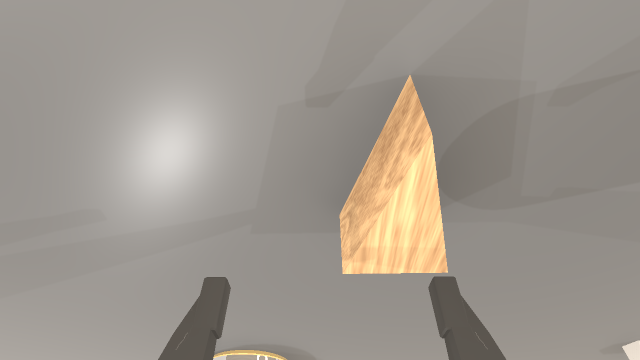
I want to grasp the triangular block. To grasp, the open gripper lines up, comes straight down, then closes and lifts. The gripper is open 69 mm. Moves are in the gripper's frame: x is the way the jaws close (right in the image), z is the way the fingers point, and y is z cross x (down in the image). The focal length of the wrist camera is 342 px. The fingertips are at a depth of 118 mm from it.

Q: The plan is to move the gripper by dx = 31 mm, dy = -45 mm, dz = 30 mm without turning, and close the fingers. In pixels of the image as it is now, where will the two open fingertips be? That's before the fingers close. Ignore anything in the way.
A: (319, 124) and (540, 123)

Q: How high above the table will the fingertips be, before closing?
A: 18 mm

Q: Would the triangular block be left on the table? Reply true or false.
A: false

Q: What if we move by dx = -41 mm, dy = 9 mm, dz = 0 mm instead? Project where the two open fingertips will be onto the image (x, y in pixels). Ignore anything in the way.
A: (121, 295) and (311, 294)
